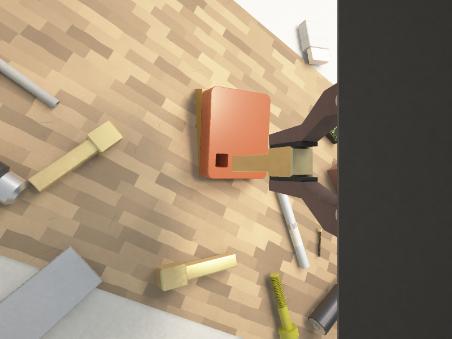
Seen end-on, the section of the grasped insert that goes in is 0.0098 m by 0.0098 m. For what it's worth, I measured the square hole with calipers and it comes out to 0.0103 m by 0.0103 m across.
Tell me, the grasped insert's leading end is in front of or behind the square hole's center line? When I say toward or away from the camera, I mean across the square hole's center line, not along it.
In front

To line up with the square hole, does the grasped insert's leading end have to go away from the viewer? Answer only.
Yes

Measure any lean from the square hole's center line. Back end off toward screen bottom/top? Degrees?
Toward screen top, 4°

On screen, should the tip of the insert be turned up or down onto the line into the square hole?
up

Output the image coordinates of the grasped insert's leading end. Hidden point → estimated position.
x=238, y=163

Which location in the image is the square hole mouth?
x=221, y=160

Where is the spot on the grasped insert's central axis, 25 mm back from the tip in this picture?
x=261, y=163

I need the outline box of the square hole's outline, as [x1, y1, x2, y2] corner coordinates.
[215, 153, 228, 167]

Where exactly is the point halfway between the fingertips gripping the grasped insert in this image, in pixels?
x=276, y=162

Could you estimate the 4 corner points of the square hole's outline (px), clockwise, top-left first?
x=216, y=153, x=228, y=153, x=227, y=167, x=215, y=167

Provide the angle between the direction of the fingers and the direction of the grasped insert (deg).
0

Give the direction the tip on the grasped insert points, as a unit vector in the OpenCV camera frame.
[-0.47, 0.00, 0.88]

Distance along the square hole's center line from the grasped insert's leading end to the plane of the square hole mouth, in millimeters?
34 mm

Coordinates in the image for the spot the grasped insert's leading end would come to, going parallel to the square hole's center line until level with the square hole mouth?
x=215, y=161
